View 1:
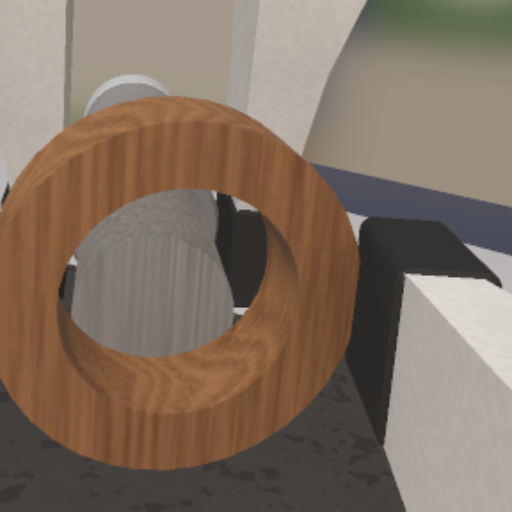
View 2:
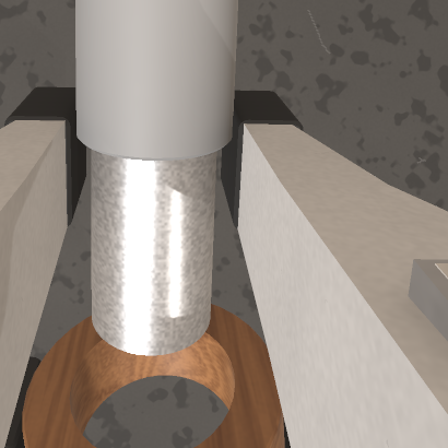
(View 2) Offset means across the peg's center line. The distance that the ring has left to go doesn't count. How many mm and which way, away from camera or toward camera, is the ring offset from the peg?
9 mm toward the camera.
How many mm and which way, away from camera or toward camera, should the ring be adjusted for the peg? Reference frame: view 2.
9 mm away from the camera.
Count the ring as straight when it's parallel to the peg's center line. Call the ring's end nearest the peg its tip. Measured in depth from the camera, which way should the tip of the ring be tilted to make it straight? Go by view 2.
Away from the camera
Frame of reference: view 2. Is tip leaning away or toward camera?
toward
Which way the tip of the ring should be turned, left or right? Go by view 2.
It should be turned to the right.
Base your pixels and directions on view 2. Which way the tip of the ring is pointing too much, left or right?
It points too much to the left.
